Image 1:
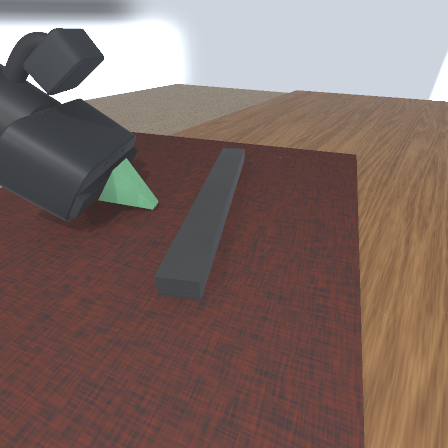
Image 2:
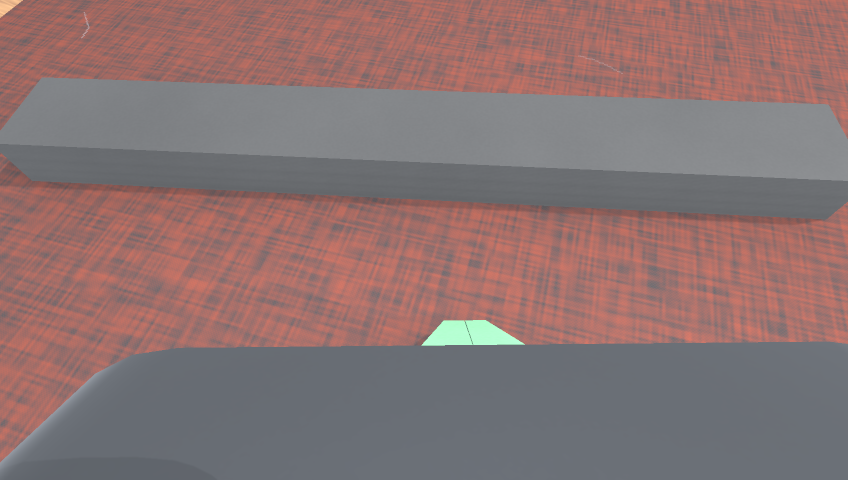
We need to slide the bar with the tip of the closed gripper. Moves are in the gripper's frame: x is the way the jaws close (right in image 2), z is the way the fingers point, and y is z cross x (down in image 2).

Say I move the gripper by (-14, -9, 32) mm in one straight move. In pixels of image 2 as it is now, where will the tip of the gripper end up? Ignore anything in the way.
(409, 243)

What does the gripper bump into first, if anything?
The table
